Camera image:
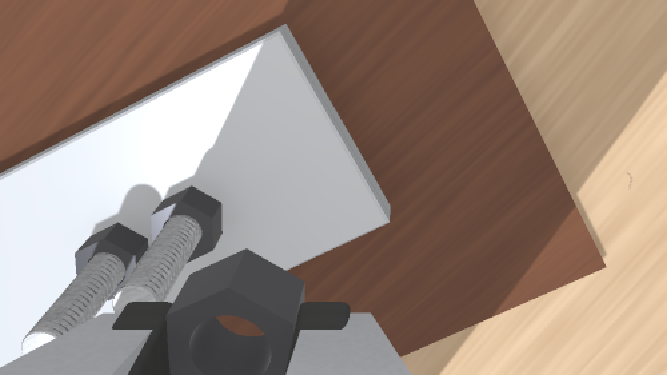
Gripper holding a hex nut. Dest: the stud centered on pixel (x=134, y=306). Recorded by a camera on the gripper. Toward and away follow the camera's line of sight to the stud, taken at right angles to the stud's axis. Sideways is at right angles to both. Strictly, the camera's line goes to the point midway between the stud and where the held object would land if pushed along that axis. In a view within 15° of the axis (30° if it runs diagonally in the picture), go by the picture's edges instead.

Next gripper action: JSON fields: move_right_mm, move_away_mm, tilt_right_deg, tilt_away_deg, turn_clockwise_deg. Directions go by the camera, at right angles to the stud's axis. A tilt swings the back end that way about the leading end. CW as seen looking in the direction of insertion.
{"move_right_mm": -16.8, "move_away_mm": 41.7, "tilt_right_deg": 1, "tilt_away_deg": -2, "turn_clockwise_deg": 0}
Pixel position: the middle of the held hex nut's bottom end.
[248, 304]
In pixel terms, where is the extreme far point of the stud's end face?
[125, 323]
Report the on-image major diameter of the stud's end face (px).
46 px
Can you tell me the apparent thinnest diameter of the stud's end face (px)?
38 px
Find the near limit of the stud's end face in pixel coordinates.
[143, 289]
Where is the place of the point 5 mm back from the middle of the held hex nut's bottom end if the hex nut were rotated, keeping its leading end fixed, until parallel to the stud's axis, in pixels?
[239, 330]
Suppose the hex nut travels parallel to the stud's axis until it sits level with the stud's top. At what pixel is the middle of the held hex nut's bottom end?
[292, 184]
